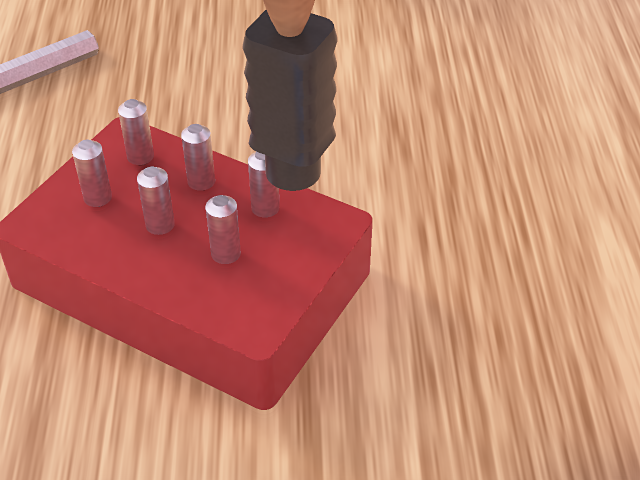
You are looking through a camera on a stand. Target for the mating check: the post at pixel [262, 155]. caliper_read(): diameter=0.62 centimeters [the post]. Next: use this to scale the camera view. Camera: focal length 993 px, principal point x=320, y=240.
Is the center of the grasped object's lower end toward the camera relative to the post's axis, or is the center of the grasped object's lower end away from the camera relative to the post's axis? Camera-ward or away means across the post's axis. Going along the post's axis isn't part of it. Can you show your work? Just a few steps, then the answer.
Leading end at x=293, y=172, post at x=262, y=155
Gap along the axis ≈ 7.6 mm
Pushed straight on, it lands at x=294, y=201
Its miss has a component of 47.2 px toward the camera
Scale that way ≈ 3.38 px/mm
Offset = 47.2 / 3.38 = 14.0 mm
Final answer: toward
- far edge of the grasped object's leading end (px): x=292, y=154
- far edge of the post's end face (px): x=262, y=149
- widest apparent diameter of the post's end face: 16 px
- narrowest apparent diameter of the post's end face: 10 px
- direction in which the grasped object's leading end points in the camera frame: [0.00, 0.69, 0.73]
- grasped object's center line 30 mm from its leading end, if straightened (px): x=289, y=43
